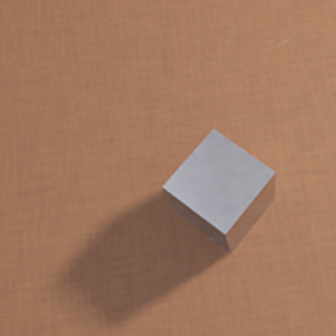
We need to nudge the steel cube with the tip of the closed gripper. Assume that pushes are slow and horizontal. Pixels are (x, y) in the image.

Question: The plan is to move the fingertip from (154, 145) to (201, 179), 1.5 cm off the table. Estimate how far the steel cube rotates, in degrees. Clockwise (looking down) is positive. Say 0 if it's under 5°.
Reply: 0
